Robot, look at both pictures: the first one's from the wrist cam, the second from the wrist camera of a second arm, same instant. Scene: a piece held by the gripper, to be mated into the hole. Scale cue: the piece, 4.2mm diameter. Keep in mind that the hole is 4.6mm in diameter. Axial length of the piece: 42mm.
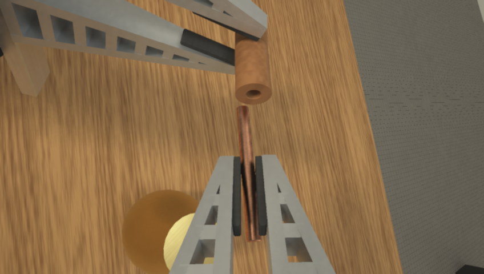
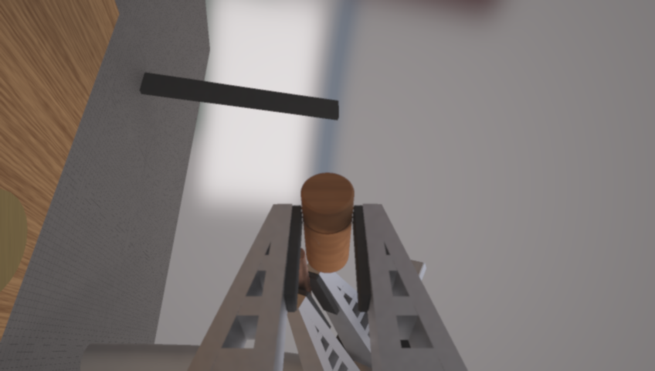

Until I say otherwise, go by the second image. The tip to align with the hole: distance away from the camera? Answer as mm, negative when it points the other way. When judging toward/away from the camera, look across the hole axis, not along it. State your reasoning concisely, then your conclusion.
The second image: tip at (297, 253), hole at (327, 253)
The first image: tip at (242, 108), hole at (253, 94)
Let g be the gap along the axis, d the offset away from the second image's camera, and s the offset to the right in the second image
s ≈ -8.1 mm
In the second image it looks 0.0 mm out along the axis: 0.5 g - 0.86 d - 0.07 s = 0.0
In the first image it looks 4.3 mm out along the axis: 0.82 g + 0.33 d - 0.47 s = 4.3
Solving: g = 0.3 mm, d = 0.8 mm
Final answer: -0.8
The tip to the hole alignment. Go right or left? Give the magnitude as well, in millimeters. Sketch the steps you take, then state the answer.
Tip at (297, 253), hole at (327, 253)
Gap along the axis ≈ 0.3 mm
Pushed straight in, it lands at (297, 252)
Its miss has a component of 30.1 px left
Scale that way ≈ 3.71 px/mm
Offset = 30.1 / 3.71 = 8.1 mm
Final answer: right, 8.1 mm
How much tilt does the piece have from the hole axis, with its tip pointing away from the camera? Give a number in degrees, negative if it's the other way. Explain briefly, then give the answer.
Tip at (297, 253)
20 mm back along its center line: (303, 282)
If it were straight, that would be at (301, 285)
The difference has a component of 2.9 px farther from the camera
At about 2.98 px/mm, that's 2.9 / 2.98 = 1.0 mm
Its tail end leans asin(1.0 / 20) = 3° that way, so its tip points closer to the camera
Final answer: -3
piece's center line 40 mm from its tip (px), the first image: (253, 232)
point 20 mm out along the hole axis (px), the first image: (256, 153)
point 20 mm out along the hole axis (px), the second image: (327, 286)
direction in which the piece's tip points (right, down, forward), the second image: [-0.02, -0.62, -0.79]
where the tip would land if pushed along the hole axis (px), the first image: (242, 107)
